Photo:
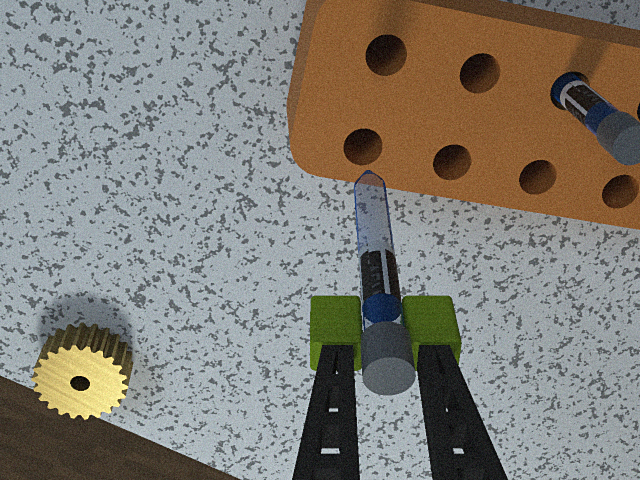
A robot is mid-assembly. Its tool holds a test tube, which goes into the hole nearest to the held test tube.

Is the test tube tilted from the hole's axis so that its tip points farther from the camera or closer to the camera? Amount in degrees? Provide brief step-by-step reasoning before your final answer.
Tip at (368, 173)
50 mm back along its center line: (379, 284)
If it were straight, that would be at (396, 263)
The difference has a component of 16.4 px farther from the camera
At about 3.76 px/mm, that's 16.4 / 3.76 = 4.4 mm
Its rear end leans asin(4.4 / 50) = 5° that way, so its tip points closer to the camera
Answer: Closer, 5°
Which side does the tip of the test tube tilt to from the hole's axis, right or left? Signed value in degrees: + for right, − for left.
6
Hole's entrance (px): (363, 147)
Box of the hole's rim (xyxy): [343, 128, 382, 165]
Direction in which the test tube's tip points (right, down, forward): [0.00, -0.58, 0.82]
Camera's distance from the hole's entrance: 23.3 cm
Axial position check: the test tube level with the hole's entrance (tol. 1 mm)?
No
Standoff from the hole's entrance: 19.3 mm
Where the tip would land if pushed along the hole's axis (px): (360, 147)
